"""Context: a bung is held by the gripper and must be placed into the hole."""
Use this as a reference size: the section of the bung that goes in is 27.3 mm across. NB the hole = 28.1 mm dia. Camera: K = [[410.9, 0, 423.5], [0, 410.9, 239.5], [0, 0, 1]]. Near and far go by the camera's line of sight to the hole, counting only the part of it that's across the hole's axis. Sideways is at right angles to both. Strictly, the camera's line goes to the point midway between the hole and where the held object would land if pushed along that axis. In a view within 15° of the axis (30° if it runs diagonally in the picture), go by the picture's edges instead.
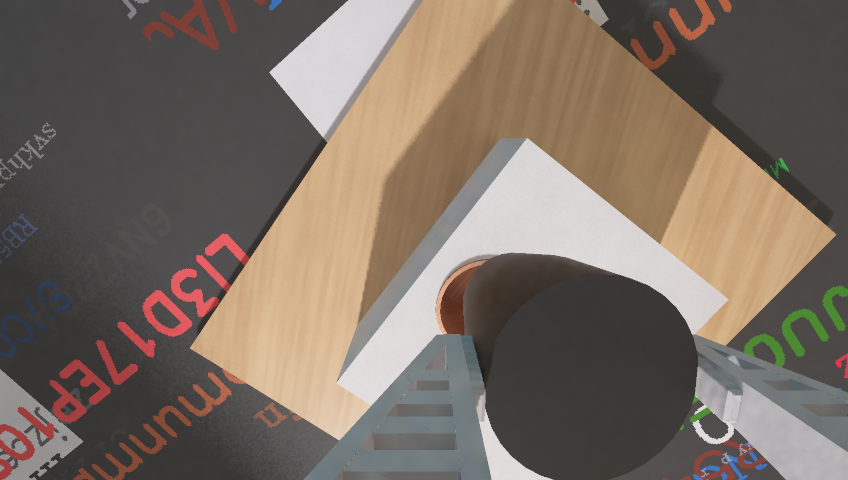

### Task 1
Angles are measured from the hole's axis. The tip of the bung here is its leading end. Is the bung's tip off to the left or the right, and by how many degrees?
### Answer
The left, 6°
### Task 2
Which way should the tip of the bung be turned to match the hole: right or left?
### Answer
Right
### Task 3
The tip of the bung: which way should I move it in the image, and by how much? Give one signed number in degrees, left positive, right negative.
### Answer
-6°
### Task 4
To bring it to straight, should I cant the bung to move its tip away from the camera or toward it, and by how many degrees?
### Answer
Tip toward the camera, 3°
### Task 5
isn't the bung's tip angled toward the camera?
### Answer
no
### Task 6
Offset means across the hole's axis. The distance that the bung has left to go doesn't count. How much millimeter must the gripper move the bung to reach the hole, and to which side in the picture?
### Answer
6.4 mm to the left
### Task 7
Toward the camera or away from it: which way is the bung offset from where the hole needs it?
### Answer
Toward
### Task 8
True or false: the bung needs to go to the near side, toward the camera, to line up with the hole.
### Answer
False
